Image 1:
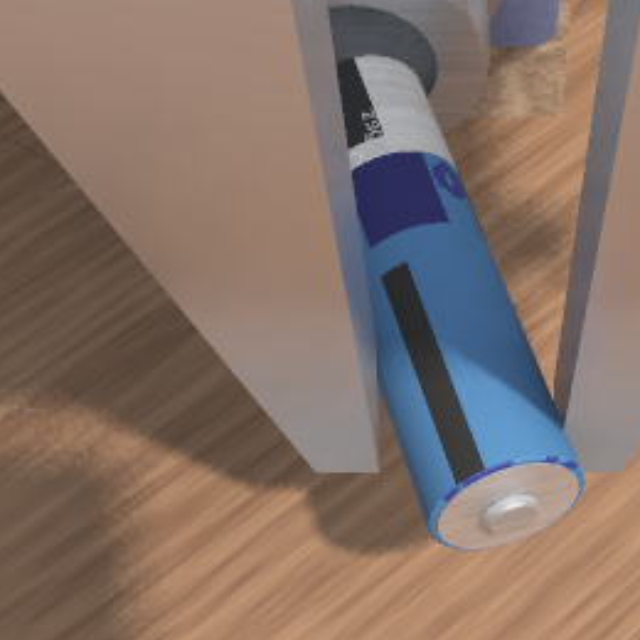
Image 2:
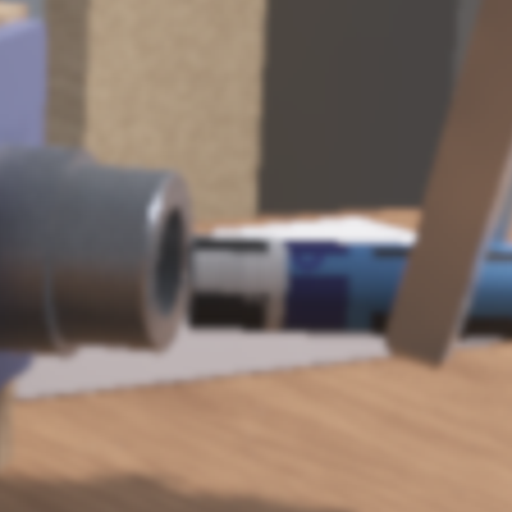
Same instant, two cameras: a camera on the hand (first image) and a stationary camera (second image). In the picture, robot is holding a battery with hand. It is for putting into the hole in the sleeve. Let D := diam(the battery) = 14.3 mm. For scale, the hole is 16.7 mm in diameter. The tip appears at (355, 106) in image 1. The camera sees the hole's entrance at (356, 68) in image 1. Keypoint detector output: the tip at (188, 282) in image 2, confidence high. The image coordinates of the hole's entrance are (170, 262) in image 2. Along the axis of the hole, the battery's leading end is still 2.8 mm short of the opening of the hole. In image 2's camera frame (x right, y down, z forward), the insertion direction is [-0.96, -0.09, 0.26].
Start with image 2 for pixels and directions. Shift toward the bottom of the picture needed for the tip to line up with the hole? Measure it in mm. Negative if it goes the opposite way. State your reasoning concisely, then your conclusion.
Tip at (188, 282), hole at (170, 262)
Gap along the axis ≈ 2.8 mm
Pushed straight in, it lands at (169, 280)
Its miss has a component of 17.8 px toward the bottom of the picture
Scale that way ≈ 6.79 px/mm
Offset = 17.8 / 6.79 = 2.6 mm
=> -2.6

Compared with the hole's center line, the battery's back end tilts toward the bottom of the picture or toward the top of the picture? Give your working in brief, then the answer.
Tip at (188, 282)
30 mm back along its center line: (391, 289)
If it were straight, that would be at (388, 300)
The difference has a component of 11.2 px toward the top of the picture
At about 6.84 px/mm, that's 11.2 / 6.84 = 1.6 mm
Its back end leans asin(1.6 / 30) = 3° that way, so its tip points toward the bottom of the picture
=> up

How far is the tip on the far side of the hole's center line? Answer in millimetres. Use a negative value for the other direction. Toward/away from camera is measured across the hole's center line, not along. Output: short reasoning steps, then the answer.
Image 2: tip at (188, 282), hole at (170, 262)
Image 1: tip at (355, 106), hole at (356, 68)
Let g be the gap along the axis, d the offset away from image 2's camera, and s the offset downward in image 2
s ≈ 2.6 mm
In image 2 it looks 2.8 mm out along the axis: 0.97 g + 0.25 d = 2.8
In image 1 it looks 0.1 mm across the axis (right is positive): 1.0 d - 0.09 s = 0.1
Solving: g = 2.8 mm, d = 0.3 mm
=> 0.3

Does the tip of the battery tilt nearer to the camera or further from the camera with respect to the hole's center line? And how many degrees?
nearer, 17°
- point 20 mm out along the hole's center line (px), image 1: (348, 216)
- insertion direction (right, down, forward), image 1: [0.00, -0.83, 0.55]
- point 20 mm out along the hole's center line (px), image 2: (303, 274)
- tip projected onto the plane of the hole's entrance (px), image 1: (356, 86)

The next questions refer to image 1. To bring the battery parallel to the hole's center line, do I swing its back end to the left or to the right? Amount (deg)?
left, 18°

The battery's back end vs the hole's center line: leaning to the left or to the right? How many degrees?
right, 18°
